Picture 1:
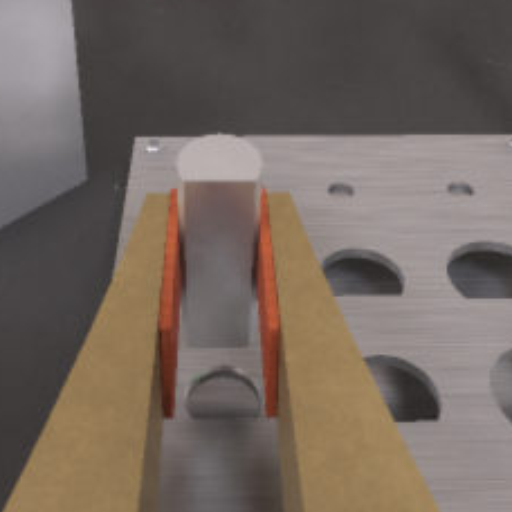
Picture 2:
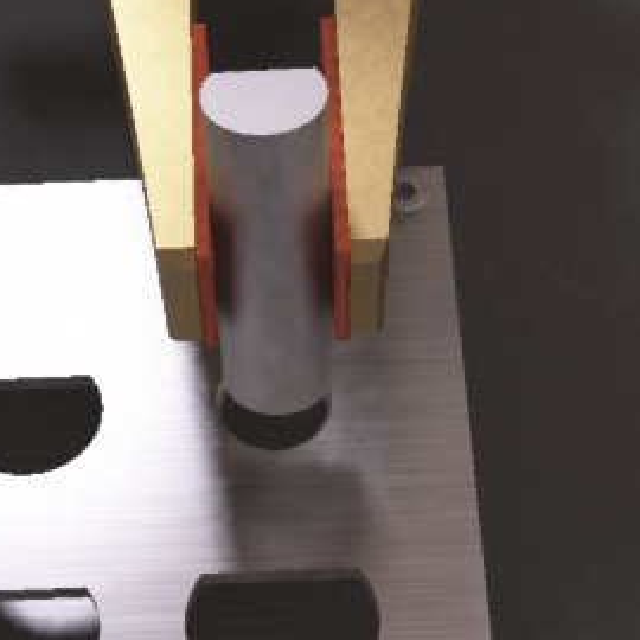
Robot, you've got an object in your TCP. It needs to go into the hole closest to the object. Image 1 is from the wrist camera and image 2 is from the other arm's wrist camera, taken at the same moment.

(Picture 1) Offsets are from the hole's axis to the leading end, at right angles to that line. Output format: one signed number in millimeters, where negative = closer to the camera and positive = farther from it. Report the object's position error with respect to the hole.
4.2

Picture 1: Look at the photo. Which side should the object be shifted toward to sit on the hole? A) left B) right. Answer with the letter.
B

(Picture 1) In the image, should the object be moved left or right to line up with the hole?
Right

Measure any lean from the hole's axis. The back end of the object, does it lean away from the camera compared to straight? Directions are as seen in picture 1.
No
